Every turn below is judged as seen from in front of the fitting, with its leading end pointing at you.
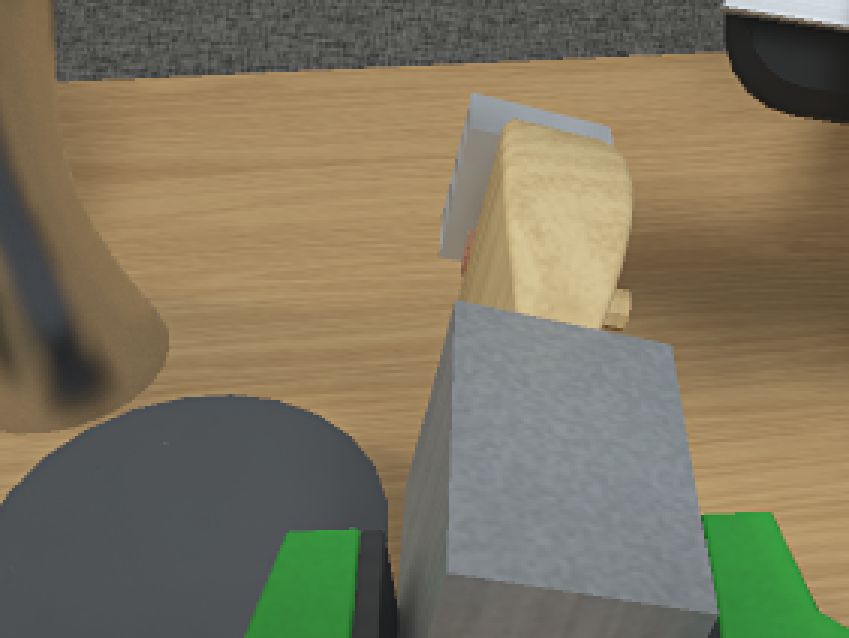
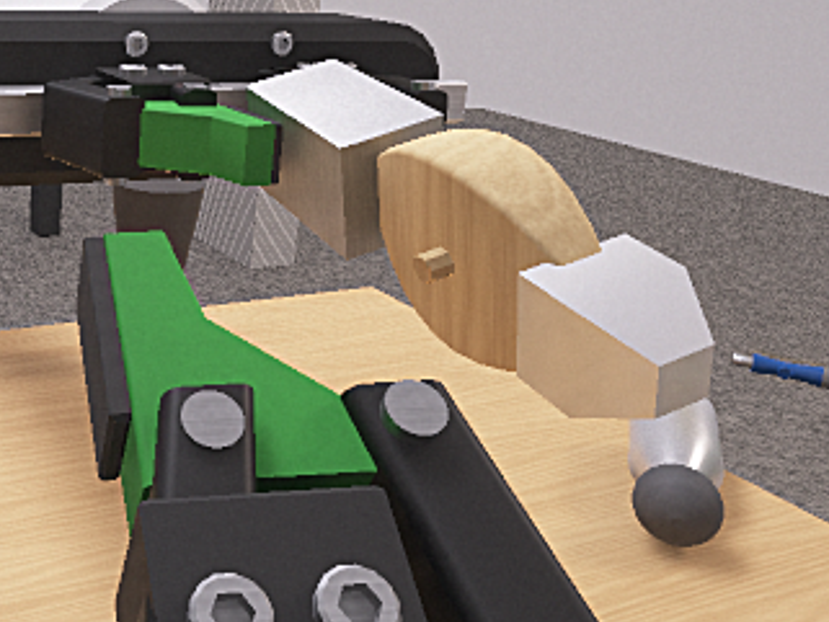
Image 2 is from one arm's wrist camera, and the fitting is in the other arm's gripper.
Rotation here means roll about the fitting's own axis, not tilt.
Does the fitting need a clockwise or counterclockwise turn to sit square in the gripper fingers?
Clockwise
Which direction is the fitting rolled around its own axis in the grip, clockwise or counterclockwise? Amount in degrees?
16° counterclockwise
